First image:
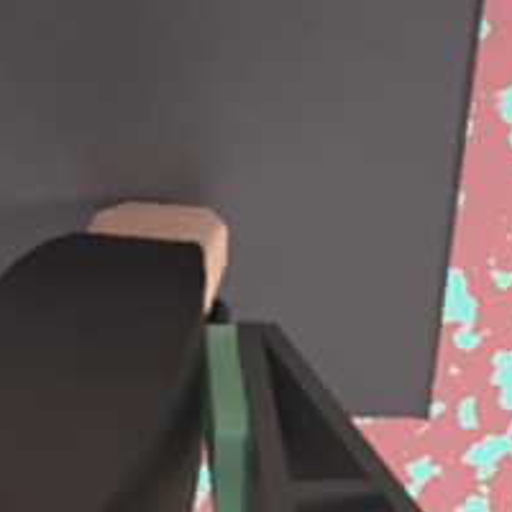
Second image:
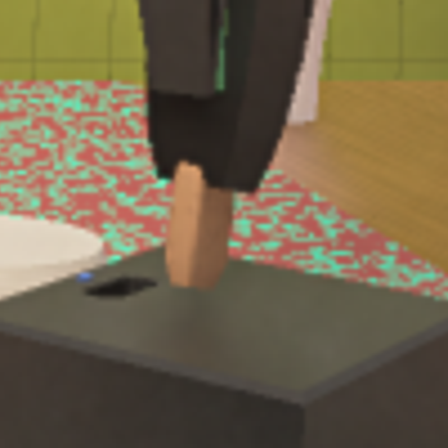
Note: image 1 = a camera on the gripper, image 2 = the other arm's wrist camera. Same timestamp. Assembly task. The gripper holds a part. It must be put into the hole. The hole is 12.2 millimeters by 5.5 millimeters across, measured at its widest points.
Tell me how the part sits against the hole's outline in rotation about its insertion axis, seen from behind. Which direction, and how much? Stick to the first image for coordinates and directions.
Counterclockwise, 2.9 degrees
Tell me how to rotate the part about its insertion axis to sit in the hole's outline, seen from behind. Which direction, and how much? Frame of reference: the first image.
Clockwise, 2.9 degrees
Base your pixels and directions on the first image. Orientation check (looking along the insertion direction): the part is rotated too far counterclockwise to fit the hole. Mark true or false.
True
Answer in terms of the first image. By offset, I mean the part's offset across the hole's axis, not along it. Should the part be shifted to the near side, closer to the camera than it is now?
No
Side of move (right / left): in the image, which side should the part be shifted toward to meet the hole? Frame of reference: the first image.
Left
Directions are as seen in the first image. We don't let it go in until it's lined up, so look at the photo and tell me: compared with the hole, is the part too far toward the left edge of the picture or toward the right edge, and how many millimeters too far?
Toward the right edge, 1.8 mm
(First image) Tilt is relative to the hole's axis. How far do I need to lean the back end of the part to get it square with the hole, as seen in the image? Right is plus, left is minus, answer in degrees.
13.3°
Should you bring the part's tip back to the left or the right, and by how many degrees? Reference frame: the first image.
The left, 13.3°
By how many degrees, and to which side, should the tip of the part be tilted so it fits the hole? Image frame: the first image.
13.3° to the left
